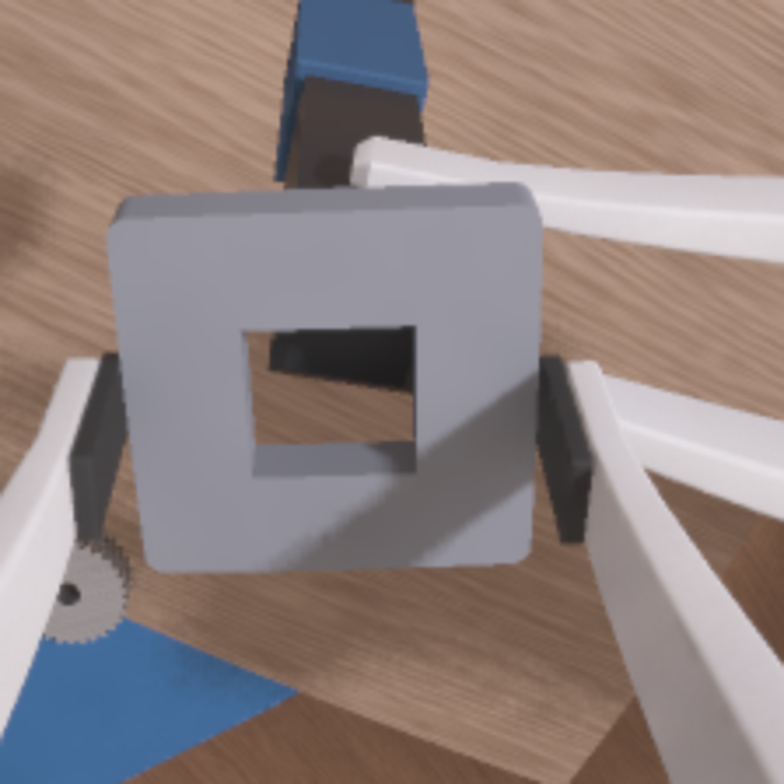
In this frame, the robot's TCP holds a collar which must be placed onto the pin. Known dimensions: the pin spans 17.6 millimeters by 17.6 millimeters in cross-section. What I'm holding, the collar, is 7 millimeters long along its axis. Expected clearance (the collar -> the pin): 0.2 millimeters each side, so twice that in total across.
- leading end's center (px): (331, 373)
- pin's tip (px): (355, 326)
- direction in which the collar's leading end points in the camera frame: [0.03, -0.38, 0.93]
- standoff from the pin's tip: 7.5 mm
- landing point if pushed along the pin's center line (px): (331, 340)
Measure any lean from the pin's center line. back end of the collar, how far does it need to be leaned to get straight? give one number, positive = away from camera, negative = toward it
+3°
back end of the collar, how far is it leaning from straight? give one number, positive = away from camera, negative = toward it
-3°
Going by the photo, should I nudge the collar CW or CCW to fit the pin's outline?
Nudge it 13° CW.
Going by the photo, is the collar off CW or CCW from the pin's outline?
It's off 13° CCW.
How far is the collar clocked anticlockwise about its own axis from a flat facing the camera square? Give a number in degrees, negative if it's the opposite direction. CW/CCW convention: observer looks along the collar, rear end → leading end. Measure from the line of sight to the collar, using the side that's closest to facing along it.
2
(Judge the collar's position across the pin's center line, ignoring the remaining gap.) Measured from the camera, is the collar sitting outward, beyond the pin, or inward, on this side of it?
Outward
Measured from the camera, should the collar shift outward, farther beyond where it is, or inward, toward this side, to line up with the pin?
Inward
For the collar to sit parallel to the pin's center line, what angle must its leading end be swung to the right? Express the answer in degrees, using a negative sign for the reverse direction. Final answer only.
0
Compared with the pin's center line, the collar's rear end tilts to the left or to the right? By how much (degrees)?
0°
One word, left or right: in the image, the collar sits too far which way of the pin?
left
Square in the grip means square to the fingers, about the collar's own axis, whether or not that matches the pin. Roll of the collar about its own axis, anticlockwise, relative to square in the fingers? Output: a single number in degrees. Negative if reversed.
2
